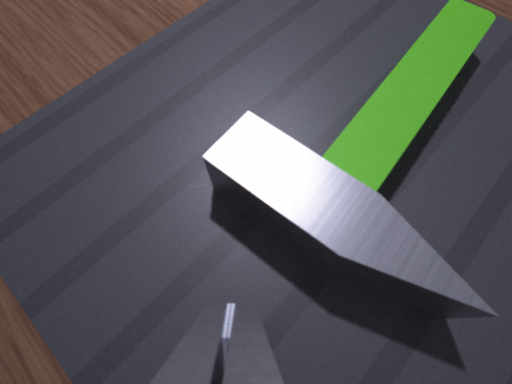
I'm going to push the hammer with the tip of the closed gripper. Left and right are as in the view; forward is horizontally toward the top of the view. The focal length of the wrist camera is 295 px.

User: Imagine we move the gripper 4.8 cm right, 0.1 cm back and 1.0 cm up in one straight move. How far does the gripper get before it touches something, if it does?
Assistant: All the way

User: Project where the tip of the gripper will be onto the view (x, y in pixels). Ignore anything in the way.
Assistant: (377, 324)
